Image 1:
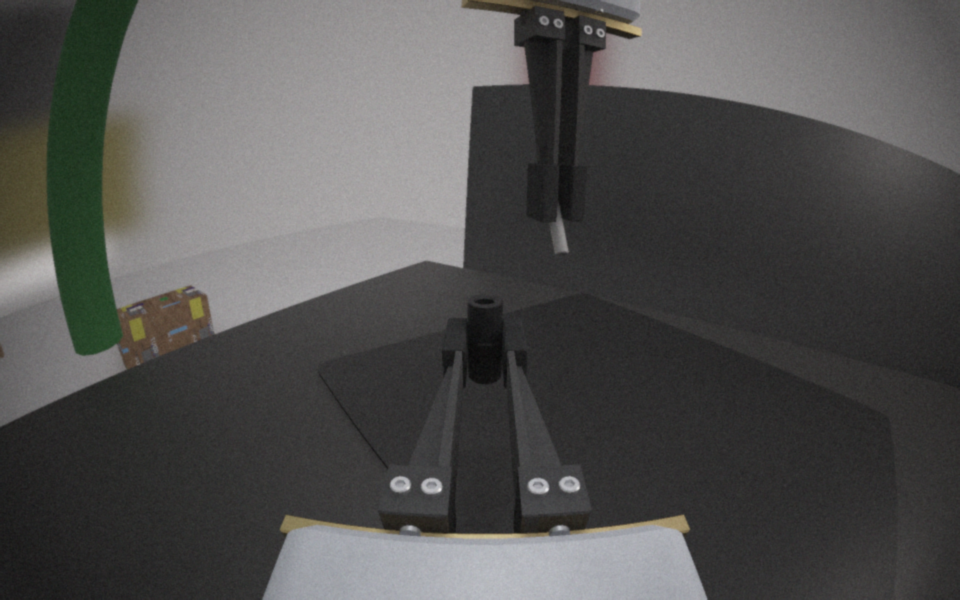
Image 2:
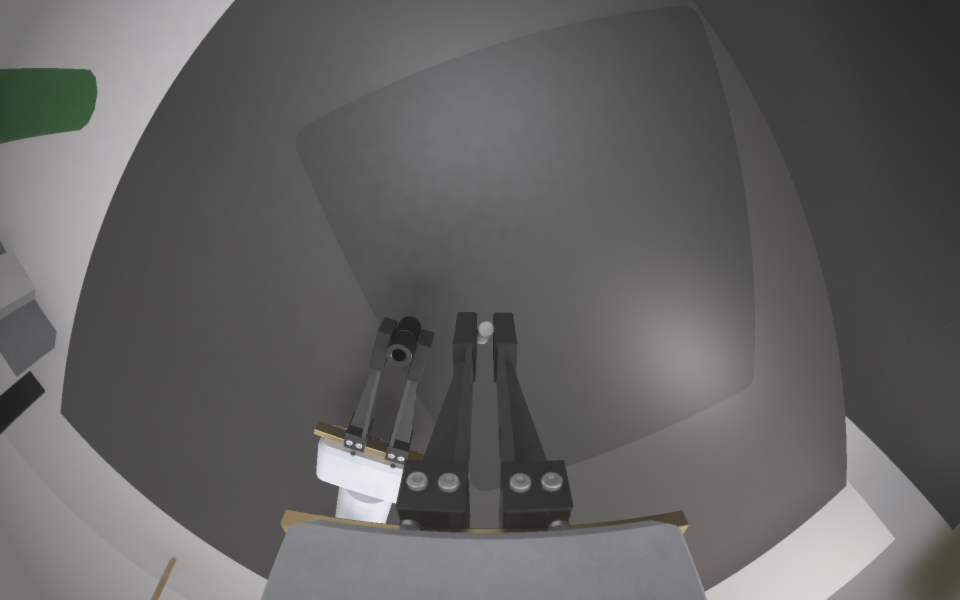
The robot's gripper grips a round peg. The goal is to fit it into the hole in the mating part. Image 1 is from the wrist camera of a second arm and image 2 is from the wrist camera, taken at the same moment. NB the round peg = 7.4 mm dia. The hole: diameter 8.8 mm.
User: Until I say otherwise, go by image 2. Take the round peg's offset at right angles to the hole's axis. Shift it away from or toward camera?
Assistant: Away
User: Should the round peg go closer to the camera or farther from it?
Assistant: Farther
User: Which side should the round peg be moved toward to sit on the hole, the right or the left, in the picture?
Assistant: left
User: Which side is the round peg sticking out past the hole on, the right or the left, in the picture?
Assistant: right
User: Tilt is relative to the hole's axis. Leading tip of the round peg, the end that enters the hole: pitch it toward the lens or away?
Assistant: Toward the lens
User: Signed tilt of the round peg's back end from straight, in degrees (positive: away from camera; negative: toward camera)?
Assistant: -34.1°
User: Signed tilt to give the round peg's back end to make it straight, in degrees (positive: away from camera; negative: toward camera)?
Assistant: +34.1°
